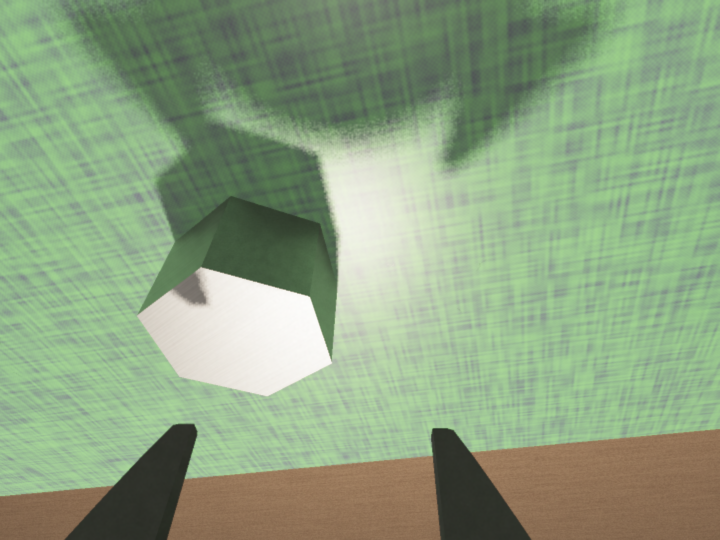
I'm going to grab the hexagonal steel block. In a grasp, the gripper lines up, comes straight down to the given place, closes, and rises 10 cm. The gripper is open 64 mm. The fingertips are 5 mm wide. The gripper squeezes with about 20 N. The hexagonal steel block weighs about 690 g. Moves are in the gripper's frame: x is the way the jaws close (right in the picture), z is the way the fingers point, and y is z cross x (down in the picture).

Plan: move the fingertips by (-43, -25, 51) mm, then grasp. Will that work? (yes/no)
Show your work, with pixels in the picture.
Open fingertips: (90, 237) and (289, 239)
Their height above the table: 13 mm
Way in: a finger hits the hexagonal steel block at (293, 294).
Answer: no
